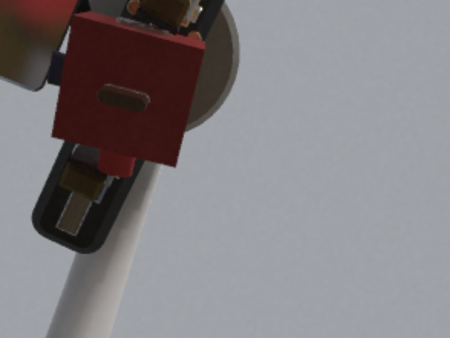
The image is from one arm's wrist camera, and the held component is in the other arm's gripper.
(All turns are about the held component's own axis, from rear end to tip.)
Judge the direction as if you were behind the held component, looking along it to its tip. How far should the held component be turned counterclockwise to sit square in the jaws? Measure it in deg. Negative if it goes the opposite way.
13
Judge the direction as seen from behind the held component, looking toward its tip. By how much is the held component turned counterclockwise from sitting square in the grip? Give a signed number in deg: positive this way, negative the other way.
-13
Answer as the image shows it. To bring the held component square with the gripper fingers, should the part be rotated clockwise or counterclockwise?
Clockwise
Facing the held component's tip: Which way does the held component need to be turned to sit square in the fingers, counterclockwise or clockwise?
Clockwise
